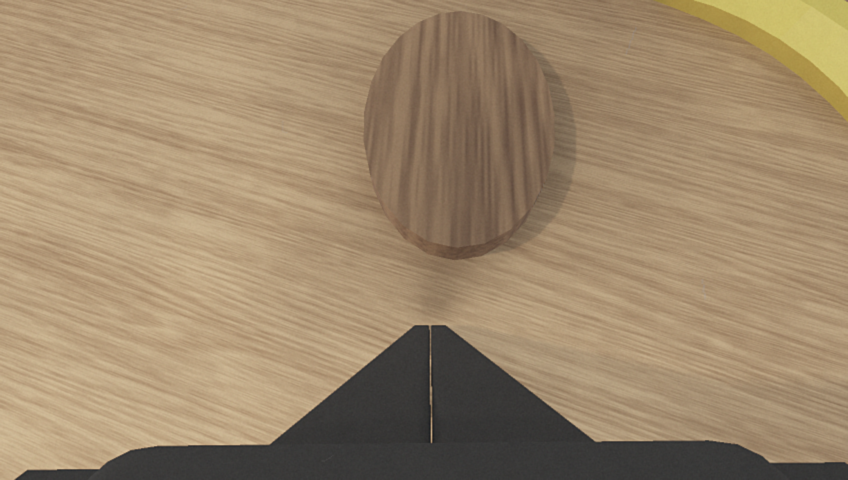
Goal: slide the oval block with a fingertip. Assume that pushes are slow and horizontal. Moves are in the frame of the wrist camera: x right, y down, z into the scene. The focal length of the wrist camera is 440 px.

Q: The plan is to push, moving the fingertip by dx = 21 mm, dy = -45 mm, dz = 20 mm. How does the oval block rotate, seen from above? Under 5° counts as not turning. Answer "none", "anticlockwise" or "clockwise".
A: anticlockwise
